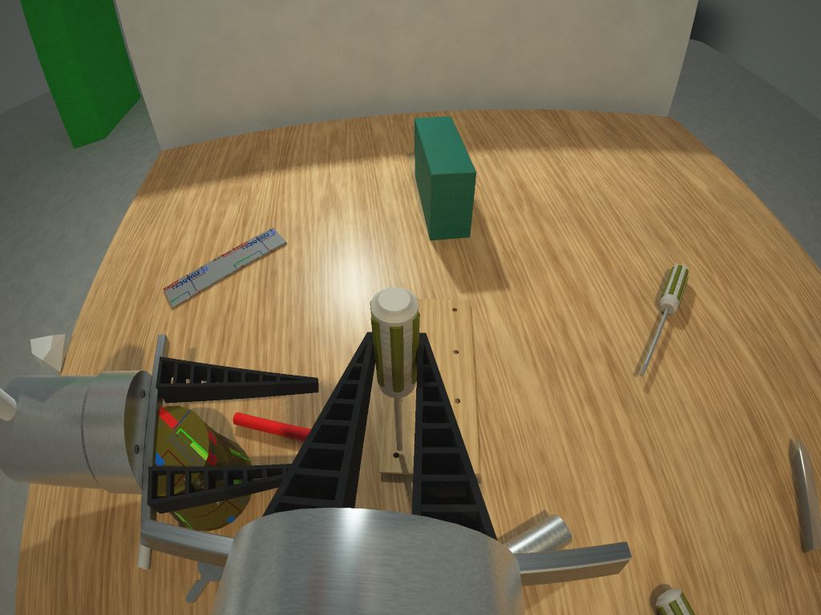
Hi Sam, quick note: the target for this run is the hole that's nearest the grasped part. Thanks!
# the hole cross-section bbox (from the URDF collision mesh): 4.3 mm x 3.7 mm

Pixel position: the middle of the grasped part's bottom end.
(399,448)

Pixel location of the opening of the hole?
(396,455)

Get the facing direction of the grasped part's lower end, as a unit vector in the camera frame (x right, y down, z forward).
[-0.01, 0.66, 0.75]

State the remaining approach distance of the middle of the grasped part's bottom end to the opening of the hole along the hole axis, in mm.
3.3 mm

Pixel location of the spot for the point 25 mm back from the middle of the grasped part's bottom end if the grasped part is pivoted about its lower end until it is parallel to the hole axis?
(398,433)

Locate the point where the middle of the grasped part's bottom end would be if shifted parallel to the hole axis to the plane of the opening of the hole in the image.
(399,450)

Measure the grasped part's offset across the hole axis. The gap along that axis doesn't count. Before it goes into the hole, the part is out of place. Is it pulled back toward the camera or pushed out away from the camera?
Pushed out

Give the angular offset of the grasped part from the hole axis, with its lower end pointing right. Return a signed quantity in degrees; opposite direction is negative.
-1

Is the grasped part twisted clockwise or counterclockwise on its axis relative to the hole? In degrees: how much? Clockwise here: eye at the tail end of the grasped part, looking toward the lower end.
Can't tell exactly from this view: somewhere between 31° clockwise and 12° counterclockwise. I'd look again from closer, or from another side.

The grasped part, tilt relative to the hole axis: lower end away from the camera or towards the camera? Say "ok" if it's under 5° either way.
ok
